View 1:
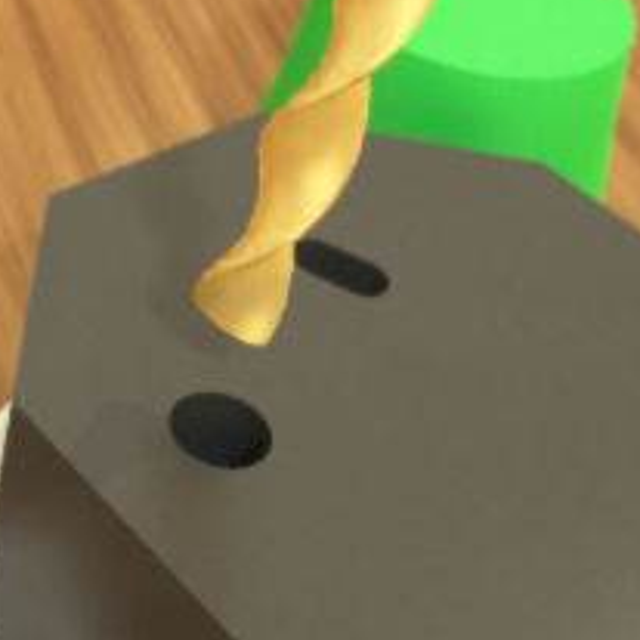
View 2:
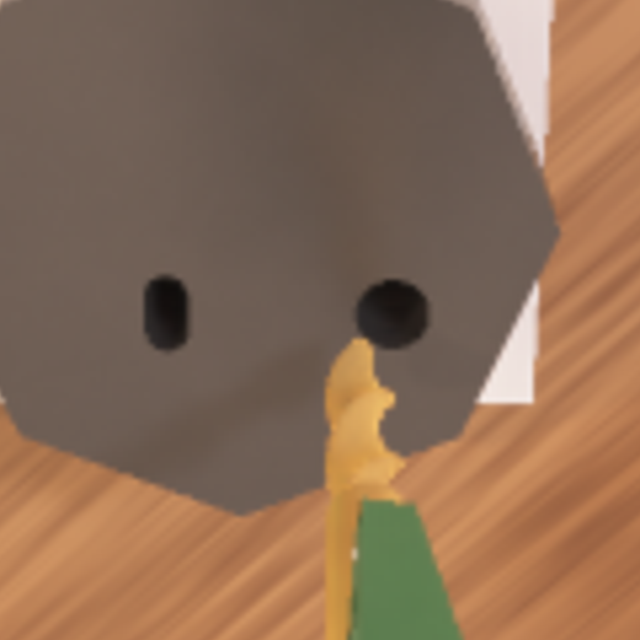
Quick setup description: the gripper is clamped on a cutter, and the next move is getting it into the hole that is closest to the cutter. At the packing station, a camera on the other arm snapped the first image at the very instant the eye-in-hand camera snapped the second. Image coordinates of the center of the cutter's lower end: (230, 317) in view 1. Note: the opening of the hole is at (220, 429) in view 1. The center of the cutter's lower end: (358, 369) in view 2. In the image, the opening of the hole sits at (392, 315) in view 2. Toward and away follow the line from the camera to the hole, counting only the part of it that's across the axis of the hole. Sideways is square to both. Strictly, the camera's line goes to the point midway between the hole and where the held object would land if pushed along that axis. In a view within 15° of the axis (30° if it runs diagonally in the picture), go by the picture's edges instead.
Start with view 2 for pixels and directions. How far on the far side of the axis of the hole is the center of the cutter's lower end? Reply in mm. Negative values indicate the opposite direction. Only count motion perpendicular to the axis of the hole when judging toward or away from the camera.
2.4

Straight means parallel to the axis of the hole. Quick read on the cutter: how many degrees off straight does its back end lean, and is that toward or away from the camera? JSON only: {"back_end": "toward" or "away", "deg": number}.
{"back_end": "toward", "deg": 8}

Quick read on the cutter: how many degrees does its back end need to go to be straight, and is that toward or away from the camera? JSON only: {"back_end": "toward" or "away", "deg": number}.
{"back_end": "away", "deg": 8}
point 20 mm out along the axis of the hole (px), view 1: (263, 259)
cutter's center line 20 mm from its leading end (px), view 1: (304, 154)
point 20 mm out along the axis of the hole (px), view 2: (397, 394)
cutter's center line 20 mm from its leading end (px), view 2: (362, 432)
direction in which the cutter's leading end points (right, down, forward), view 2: [-0.03, -0.20, 0.98]
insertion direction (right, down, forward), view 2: [-0.02, -0.33, 0.94]
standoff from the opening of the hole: 8.8 mm
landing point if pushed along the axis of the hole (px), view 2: (357, 335)
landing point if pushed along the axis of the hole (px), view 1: (212, 388)
